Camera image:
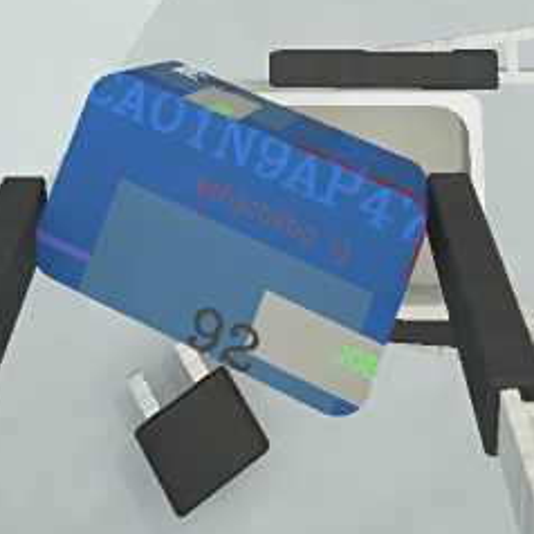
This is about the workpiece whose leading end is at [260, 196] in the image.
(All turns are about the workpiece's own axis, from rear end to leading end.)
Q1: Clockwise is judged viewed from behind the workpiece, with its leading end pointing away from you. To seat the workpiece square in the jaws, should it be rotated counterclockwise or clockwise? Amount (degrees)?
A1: counterclockwise, 22°

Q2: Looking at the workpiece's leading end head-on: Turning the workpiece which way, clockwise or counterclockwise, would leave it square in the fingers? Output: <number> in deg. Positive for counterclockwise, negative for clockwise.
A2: -22

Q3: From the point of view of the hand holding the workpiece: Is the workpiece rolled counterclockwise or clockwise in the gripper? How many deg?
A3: clockwise, 22°

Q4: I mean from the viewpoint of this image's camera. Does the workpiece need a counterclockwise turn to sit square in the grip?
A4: yes
